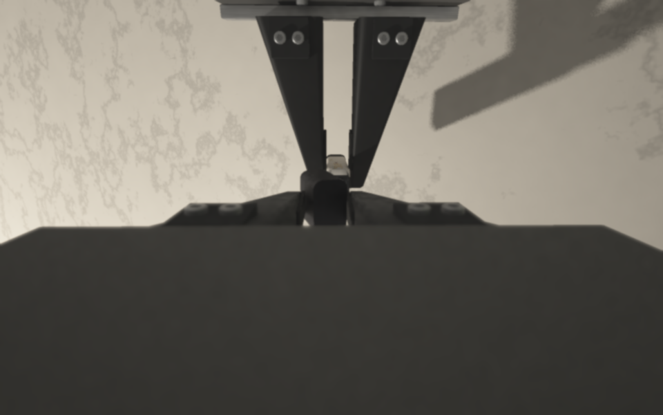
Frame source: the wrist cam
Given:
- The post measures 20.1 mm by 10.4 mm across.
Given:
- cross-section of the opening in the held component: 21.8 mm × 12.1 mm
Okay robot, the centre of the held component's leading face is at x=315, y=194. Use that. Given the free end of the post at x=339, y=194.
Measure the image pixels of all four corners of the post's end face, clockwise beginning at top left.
x=329, y=175, x=349, y=174, x=349, y=213, x=329, y=213
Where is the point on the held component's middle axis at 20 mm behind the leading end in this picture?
x=327, y=205
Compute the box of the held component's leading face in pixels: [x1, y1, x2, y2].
[299, 169, 329, 218]
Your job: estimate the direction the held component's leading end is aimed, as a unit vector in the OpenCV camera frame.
[-0.31, -0.27, 0.91]
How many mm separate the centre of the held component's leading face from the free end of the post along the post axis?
Hard to tell from nearly end-on: roughly 0 to 8 mm. A side view would settle it.
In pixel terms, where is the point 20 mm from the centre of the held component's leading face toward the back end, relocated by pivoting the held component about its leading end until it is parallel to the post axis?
x=313, y=205
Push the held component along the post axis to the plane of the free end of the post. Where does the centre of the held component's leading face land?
x=315, y=193
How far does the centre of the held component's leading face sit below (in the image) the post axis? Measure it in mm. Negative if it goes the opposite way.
-0.7
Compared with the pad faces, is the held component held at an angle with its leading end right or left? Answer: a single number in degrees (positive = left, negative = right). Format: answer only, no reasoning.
17
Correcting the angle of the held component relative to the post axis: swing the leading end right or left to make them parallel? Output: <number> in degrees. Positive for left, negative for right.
-17
